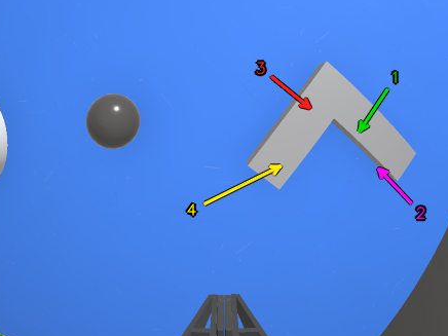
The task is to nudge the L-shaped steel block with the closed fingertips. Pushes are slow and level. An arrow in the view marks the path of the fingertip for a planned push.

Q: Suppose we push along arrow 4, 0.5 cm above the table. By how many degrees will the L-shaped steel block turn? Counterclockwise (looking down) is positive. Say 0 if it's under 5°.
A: 0
